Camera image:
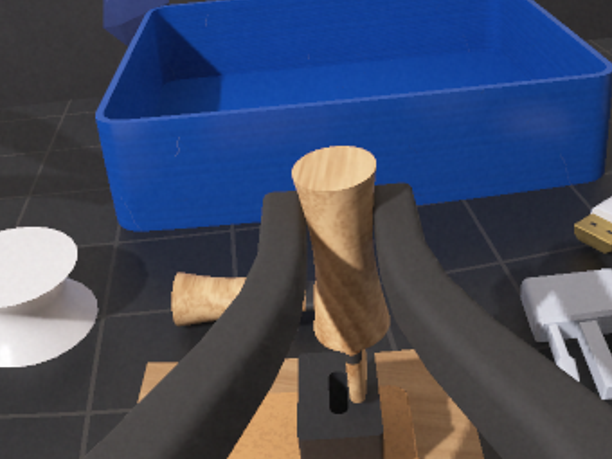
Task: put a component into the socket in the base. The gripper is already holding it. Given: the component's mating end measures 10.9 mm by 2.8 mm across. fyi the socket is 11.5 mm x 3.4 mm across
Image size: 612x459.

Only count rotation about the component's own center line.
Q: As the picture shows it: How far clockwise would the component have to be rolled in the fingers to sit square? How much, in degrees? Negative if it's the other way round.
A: -6
